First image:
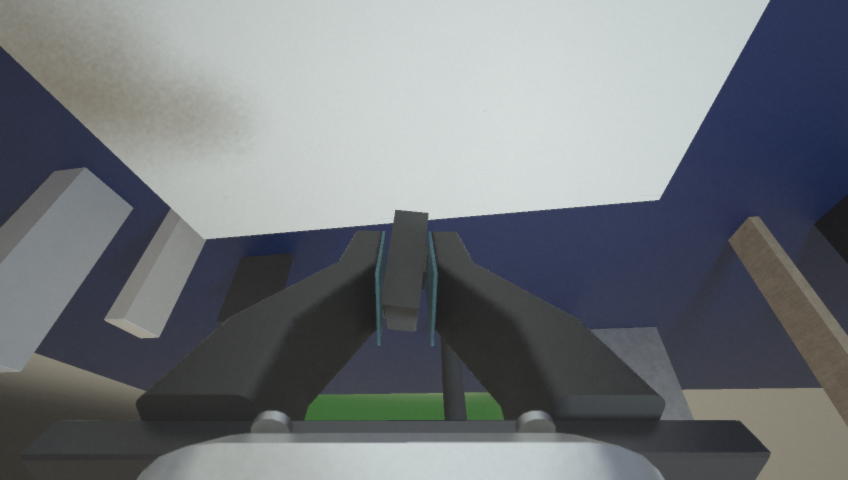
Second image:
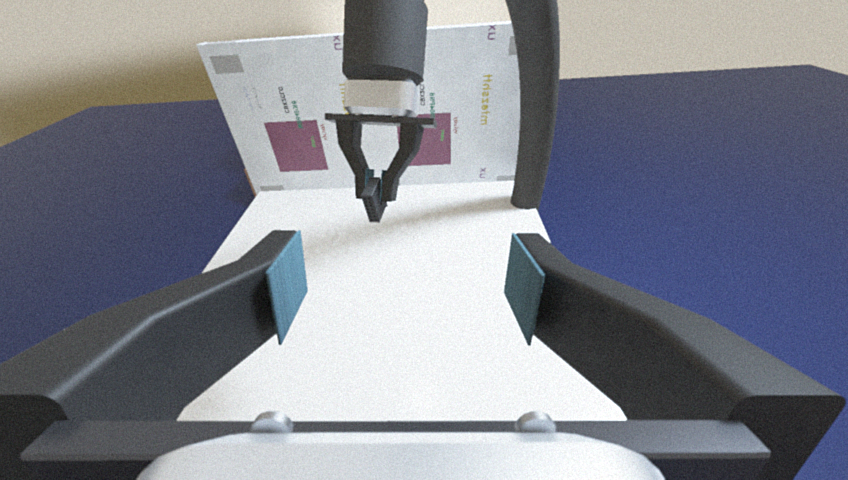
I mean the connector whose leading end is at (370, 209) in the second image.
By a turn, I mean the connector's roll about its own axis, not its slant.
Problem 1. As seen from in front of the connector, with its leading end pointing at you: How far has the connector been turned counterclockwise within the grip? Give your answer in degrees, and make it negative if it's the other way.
5.9
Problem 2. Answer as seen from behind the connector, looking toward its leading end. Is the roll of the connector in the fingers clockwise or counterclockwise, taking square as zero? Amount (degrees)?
clockwise, 5.9°
